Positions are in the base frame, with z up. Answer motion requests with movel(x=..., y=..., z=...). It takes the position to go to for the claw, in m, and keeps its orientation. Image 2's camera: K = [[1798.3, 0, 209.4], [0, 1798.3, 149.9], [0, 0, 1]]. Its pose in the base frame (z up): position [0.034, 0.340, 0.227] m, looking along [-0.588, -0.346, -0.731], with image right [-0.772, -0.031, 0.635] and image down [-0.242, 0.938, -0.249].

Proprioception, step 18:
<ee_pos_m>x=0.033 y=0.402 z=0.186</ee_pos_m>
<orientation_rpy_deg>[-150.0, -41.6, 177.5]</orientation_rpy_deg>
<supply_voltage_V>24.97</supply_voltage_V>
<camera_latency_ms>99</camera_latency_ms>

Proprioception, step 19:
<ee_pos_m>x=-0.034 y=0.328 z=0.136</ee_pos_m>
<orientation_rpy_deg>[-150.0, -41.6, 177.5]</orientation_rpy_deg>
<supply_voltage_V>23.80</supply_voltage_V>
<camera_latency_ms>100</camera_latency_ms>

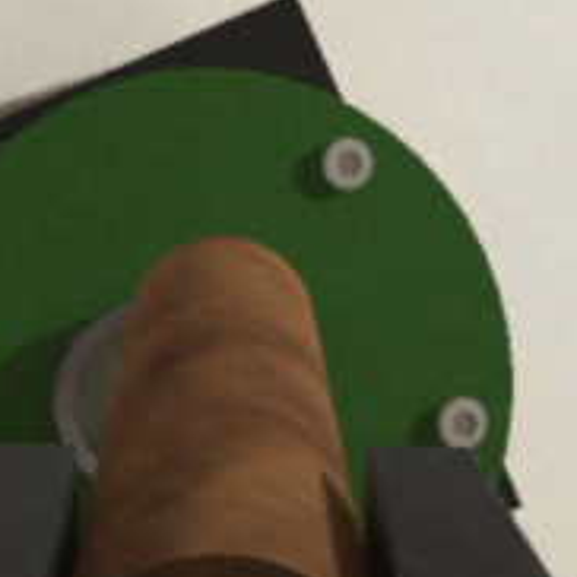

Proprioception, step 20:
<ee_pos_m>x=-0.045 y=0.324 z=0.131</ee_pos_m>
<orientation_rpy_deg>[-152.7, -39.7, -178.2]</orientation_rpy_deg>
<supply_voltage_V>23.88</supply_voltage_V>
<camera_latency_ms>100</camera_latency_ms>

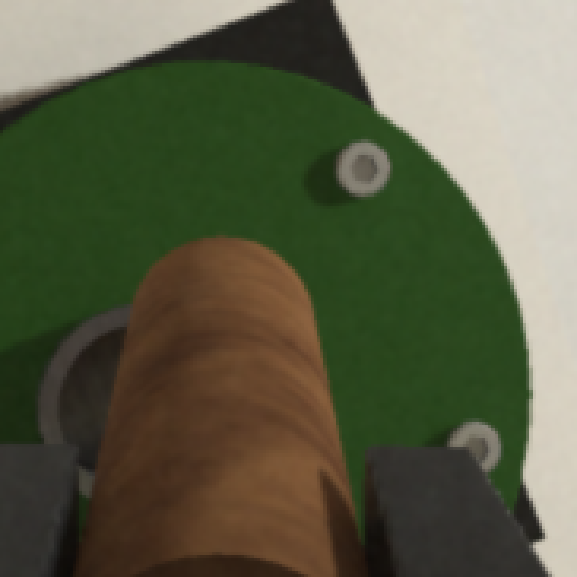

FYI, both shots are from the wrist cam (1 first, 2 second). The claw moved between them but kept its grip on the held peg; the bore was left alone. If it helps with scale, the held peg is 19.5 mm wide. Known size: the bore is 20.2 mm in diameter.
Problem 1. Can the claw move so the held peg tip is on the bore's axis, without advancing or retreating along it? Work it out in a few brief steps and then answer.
Now at x=-0.045 y=0.324 z=0.131
Move by x=0.002 y=0.010 z=-0.004
x: -0.045 + 0.002 = -0.043
y: 0.324 + 0.010 = 0.334
z: 0.131 - 0.004 = 0.127
Final answer: movel(x=-0.043, y=0.334, z=0.127)
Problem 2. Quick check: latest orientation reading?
[-152.7, -39.7, -178.2]
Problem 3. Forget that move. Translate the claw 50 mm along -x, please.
movel(x=-0.095, y=0.324, z=0.131)
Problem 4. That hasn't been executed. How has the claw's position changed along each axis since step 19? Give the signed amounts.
x=-0.011 y=-0.004 z=-0.005
